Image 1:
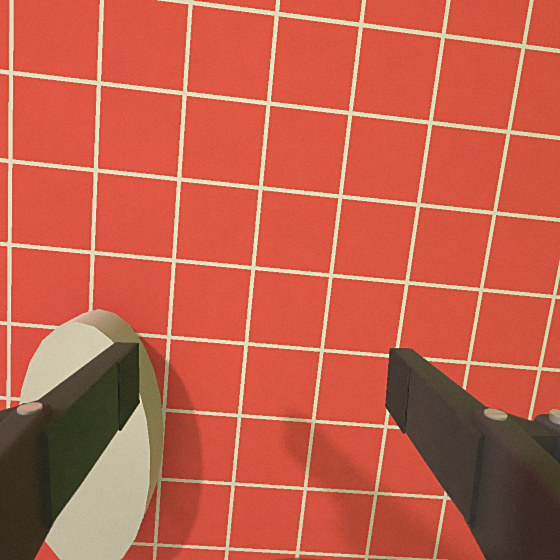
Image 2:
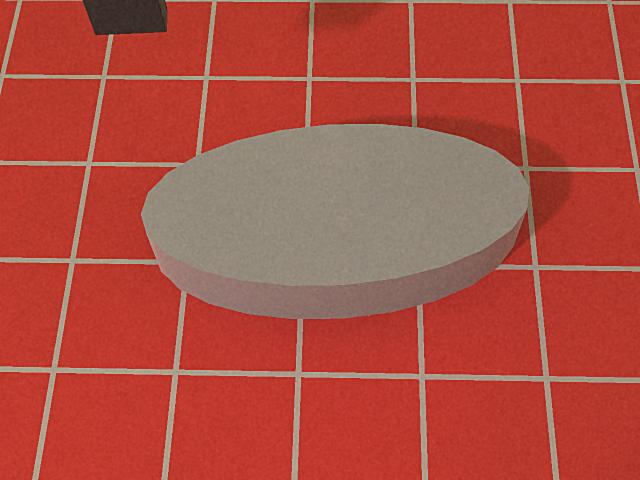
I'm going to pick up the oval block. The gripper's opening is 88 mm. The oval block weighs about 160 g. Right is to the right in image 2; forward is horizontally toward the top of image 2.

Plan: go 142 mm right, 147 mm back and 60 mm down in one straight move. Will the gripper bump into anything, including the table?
Yes.
